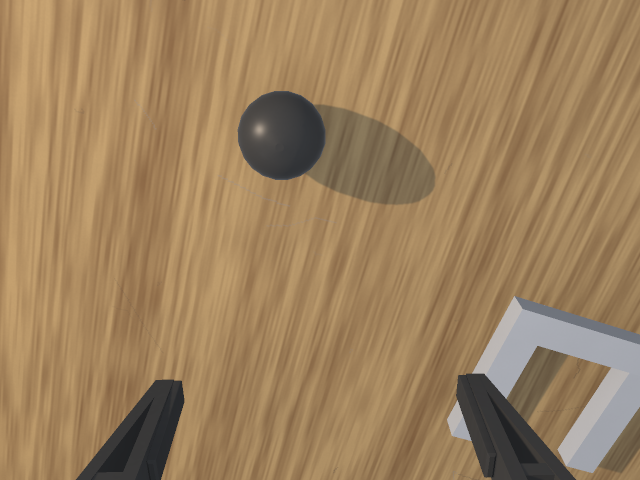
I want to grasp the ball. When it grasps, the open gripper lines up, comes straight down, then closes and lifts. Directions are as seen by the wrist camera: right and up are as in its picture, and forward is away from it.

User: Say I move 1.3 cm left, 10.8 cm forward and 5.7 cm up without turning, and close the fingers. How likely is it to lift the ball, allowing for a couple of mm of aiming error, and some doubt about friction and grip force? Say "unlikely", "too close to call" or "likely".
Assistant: too close to call

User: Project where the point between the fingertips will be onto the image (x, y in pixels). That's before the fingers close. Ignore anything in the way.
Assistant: [282, 142]

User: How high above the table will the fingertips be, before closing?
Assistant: 1.9 cm

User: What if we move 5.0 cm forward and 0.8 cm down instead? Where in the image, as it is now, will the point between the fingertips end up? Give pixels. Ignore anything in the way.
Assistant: [320, 368]

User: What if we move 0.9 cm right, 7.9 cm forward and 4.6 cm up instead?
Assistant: [349, 164]

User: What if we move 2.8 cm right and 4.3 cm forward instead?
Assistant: [439, 341]

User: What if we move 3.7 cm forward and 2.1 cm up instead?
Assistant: [320, 250]

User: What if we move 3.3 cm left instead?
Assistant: [112, 388]

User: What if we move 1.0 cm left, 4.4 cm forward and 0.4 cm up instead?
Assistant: [280, 321]
